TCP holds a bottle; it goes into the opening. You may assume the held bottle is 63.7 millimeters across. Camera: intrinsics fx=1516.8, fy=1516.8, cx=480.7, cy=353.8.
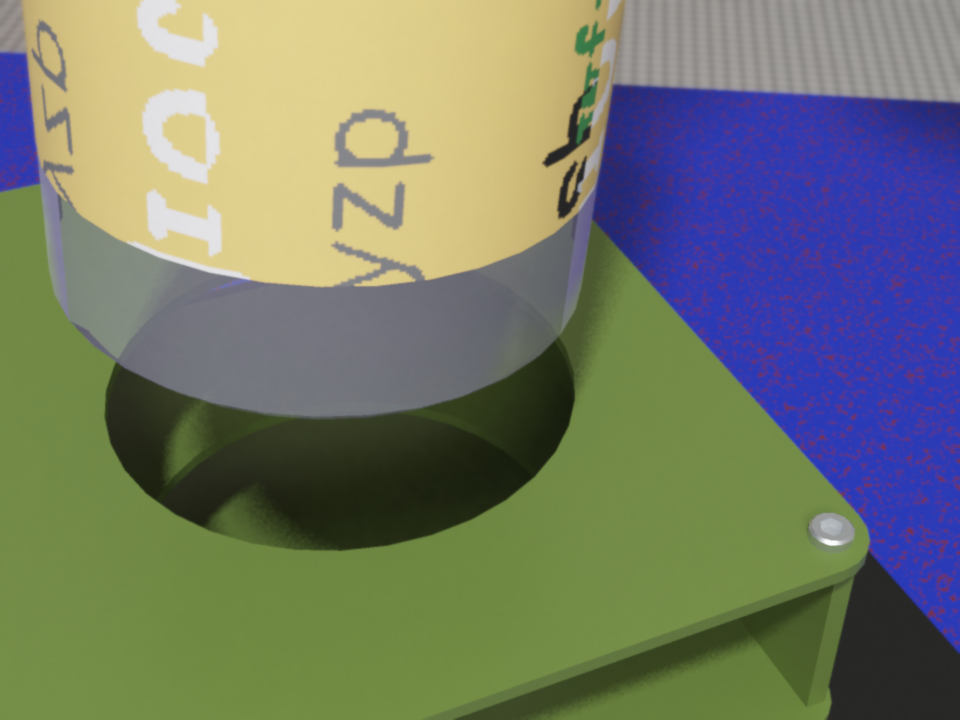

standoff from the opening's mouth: 2.8 cm
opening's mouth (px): [342, 381]
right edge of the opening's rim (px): [571, 365]
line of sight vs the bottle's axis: 56 deg

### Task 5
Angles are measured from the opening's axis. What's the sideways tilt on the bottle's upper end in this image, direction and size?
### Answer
Right, 5°

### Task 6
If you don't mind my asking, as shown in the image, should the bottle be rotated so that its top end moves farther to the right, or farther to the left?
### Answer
Its top end should move 5° farther to the left.

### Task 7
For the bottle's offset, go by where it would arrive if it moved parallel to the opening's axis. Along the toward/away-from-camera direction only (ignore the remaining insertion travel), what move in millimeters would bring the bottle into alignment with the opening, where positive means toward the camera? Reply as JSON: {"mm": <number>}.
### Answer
{"mm": -11}

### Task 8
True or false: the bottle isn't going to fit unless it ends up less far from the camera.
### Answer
False
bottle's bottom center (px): [320, 264]

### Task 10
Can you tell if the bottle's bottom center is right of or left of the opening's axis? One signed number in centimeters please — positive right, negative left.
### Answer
-0.2
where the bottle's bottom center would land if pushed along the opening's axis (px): [332, 436]
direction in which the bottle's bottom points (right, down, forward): [-0.09, 0.80, 0.59]

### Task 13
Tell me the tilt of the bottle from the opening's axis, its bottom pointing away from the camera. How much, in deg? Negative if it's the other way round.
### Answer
-1
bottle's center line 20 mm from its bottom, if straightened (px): [310, 120]
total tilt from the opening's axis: 5 deg
